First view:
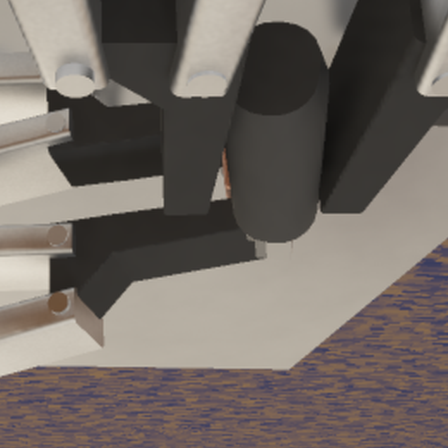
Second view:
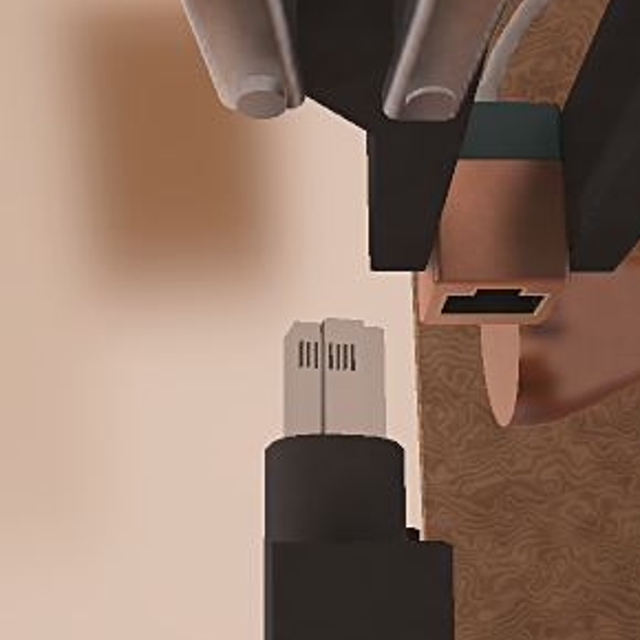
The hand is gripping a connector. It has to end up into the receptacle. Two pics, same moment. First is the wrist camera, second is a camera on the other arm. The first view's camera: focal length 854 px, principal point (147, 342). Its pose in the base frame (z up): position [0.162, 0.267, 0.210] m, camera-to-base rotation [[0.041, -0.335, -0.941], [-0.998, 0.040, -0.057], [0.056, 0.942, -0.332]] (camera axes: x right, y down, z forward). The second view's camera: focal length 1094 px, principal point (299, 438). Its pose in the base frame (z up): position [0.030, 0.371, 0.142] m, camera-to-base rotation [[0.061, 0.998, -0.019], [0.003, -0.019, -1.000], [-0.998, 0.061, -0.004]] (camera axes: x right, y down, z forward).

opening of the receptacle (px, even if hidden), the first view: (261, 147)
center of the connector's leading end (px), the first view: (277, 231)
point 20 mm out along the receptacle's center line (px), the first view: (258, 94)
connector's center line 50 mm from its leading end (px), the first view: (274, 92)
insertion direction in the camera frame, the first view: [0.15, 0.26, 0.95]
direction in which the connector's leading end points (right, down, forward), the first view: [0.15, 0.26, 0.95]
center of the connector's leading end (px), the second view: (333, 331)
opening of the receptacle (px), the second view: (491, 304)
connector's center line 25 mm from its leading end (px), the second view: (334, 525)
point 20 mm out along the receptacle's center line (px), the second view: (497, 458)
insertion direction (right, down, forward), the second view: [0.00, -0.98, 0.22]
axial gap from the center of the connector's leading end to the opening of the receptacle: 0.3 cm
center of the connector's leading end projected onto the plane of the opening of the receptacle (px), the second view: (333, 308)
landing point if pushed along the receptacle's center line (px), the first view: (277, 237)
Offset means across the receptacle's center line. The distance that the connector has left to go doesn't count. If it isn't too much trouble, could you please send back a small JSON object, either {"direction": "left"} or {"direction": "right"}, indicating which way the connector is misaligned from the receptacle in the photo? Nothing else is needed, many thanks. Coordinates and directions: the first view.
{"direction": "right"}
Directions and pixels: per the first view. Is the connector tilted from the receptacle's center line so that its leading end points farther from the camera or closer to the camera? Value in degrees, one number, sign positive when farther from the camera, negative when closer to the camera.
0
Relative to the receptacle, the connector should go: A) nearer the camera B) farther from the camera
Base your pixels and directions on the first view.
B
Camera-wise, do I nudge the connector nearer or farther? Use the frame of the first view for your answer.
farther
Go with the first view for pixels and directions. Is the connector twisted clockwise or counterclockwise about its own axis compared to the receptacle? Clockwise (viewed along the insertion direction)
clockwise
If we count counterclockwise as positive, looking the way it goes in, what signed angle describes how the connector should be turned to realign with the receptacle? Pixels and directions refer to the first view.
12°
